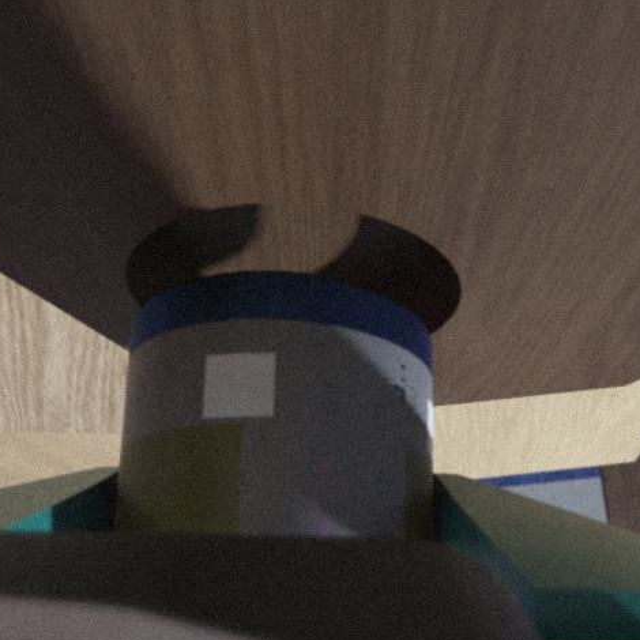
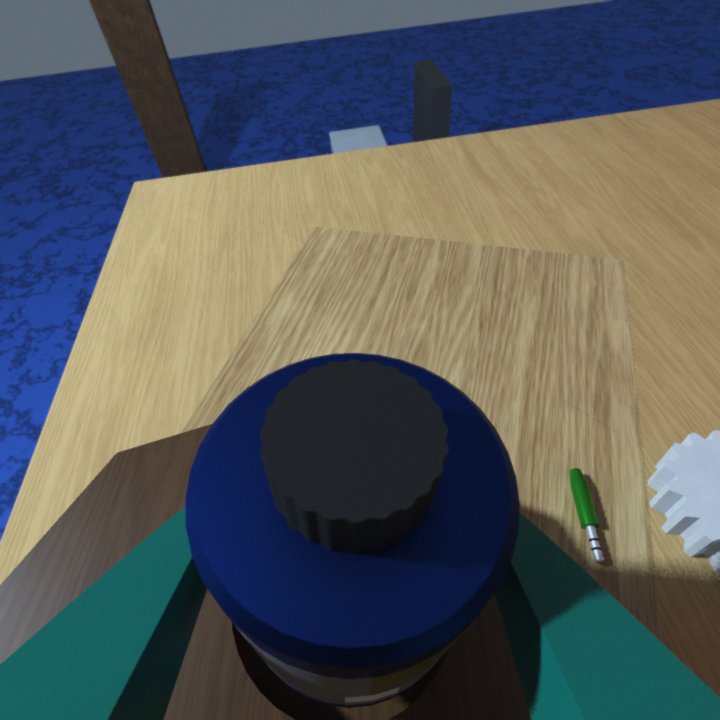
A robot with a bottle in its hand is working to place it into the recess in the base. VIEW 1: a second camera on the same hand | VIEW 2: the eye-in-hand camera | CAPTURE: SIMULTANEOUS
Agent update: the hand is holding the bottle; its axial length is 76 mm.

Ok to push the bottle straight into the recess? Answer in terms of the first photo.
Yes. It's lined up and straight, so slide it straight in.
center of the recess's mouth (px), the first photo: (296, 297)
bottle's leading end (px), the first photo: (284, 337)
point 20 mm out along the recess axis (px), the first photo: (293, 394)
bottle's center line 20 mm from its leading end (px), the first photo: (280, 437)
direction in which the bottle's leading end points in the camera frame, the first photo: [0.01, -0.97, 0.22]
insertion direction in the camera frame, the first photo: [0.01, -0.97, 0.22]
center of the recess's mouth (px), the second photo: (344, 588)
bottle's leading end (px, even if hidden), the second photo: (351, 579)
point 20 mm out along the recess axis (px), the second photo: (343, 565)
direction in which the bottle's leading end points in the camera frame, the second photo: [-0.02, 0.66, 0.75]
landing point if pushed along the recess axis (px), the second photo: (351, 588)
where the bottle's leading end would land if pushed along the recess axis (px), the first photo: (285, 297)
